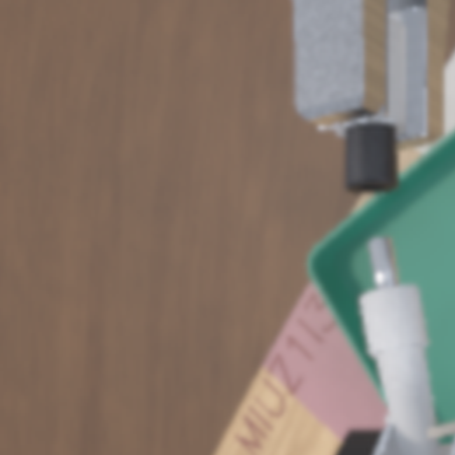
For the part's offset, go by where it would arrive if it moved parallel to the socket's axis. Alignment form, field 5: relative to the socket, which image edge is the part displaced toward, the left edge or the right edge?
Right edge

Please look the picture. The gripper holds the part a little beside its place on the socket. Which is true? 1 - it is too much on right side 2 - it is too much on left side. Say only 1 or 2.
1

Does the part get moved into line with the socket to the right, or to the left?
left

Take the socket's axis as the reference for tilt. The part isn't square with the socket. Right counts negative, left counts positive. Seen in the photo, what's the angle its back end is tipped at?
-7°

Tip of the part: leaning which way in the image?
Left

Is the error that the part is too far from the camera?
Yes

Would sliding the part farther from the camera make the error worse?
Yes
